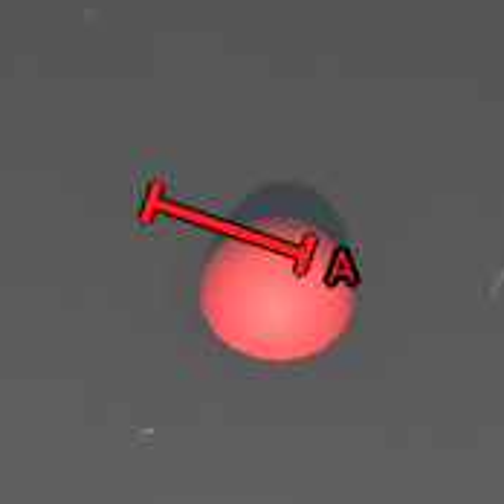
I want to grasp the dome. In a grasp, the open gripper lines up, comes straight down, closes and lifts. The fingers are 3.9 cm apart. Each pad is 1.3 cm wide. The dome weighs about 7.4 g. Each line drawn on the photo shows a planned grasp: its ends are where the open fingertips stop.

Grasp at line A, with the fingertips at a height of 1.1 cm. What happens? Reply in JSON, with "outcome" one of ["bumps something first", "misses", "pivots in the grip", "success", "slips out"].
{"outcome": "bumps something first"}
